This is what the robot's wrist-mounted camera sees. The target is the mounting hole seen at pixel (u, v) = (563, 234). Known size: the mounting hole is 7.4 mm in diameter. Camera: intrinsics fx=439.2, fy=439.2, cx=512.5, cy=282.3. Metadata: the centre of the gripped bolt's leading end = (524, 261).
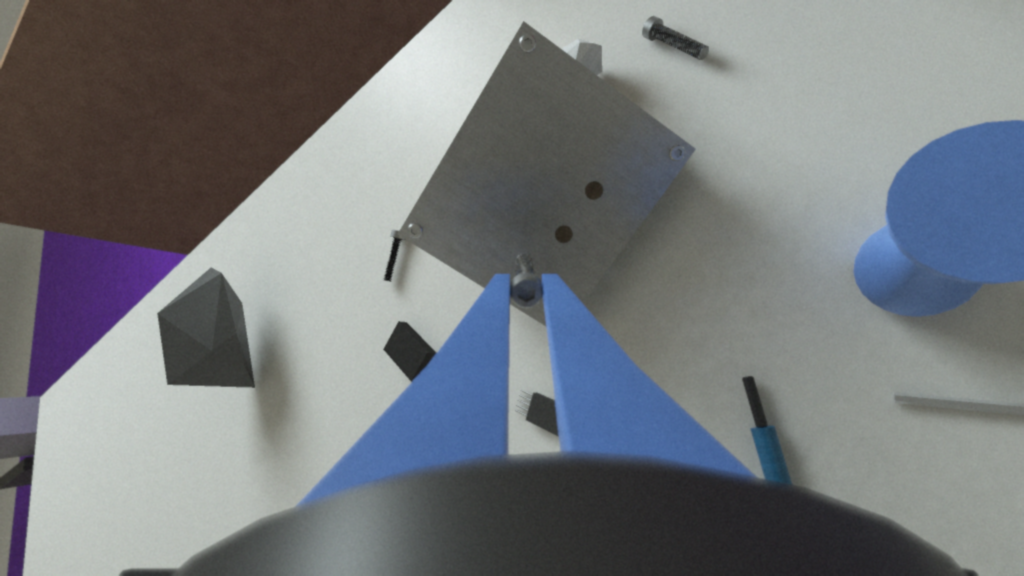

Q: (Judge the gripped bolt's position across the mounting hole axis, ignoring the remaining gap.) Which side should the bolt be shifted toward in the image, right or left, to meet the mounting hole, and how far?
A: Right, 17.2 mm
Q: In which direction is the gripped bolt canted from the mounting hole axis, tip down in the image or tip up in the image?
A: Up
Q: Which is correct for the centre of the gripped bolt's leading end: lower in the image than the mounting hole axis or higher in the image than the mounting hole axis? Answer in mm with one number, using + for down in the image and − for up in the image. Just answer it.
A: 4.5
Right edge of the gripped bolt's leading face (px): (532, 261)
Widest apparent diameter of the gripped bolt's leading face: 17 px
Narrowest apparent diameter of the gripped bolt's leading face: 16 px
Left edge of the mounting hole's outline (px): (554, 234)
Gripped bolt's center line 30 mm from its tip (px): (526, 290)
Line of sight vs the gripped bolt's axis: 15.7°
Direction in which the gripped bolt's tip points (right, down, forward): [0.00, -0.32, 0.95]
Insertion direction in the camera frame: [-0.01, -0.27, 0.96]
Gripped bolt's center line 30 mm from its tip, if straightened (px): (527, 285)
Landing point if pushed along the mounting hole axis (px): (521, 245)
